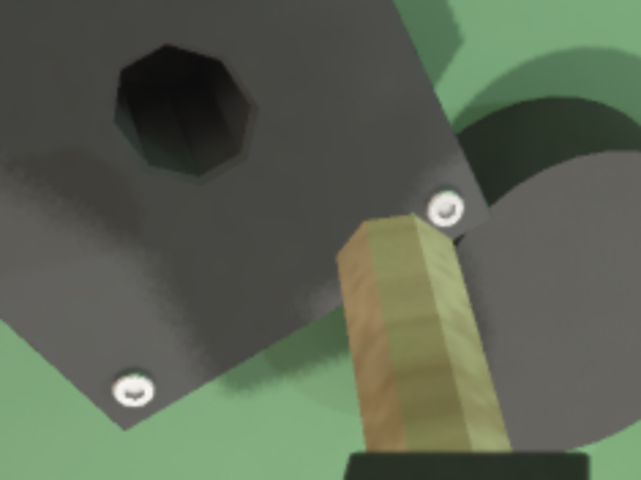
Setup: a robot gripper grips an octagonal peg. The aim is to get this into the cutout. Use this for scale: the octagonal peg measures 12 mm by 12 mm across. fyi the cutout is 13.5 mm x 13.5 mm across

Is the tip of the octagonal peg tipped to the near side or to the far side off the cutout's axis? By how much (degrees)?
Near side, 1°

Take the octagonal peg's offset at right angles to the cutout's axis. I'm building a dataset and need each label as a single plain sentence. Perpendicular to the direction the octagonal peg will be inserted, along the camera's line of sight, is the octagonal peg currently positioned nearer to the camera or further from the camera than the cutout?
It is positioned further from the camera.

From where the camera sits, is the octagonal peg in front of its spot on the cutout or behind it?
behind

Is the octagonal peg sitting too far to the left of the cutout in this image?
No

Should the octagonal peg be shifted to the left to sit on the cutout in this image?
Yes

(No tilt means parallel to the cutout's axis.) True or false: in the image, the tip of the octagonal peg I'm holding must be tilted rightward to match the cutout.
False

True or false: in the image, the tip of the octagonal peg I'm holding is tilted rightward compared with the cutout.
True
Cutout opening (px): (184, 116)
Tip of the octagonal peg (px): (397, 266)
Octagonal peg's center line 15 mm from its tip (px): (417, 355)
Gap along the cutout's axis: 24 mm
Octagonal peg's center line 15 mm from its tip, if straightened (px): (444, 342)
